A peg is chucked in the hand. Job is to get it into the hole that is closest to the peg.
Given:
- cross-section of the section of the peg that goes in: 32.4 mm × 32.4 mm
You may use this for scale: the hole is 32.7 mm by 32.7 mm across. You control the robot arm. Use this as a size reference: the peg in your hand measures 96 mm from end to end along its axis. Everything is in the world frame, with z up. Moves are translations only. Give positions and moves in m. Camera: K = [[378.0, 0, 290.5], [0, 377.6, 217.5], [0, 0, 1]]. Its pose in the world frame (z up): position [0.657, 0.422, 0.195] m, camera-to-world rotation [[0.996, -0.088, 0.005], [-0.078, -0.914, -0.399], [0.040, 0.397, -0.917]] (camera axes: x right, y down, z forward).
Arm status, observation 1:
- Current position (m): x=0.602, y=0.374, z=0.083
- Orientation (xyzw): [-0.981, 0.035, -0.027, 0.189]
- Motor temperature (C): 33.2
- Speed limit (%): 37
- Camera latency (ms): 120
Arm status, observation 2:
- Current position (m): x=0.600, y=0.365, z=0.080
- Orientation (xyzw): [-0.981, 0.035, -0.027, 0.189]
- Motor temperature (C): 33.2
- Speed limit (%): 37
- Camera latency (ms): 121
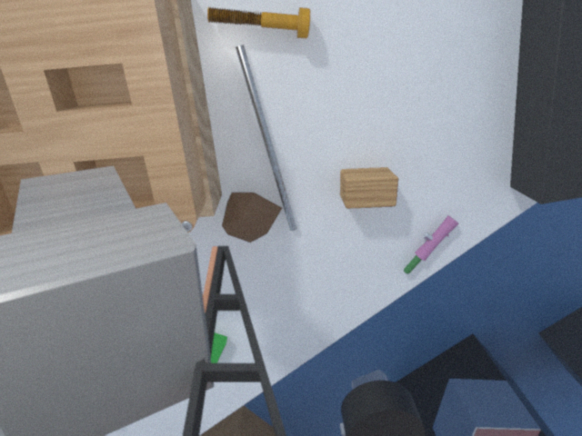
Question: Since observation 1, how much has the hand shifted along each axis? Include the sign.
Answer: x=-0.002, y=-0.009, z=-0.003
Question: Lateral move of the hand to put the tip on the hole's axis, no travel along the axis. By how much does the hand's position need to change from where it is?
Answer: x=0.006, y=-0.002, z=0.000
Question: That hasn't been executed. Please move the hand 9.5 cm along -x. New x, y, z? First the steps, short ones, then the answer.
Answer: Now at x=0.600, y=0.365, z=0.080
Move by x=-0.095, y=0.000, z=0.000
x: 0.600 - 0.095 = 0.505
y: 0.365 + 0.000 = 0.365
z: 0.080 + 0.000 = 0.080
=> x=0.505, y=0.365, z=0.080
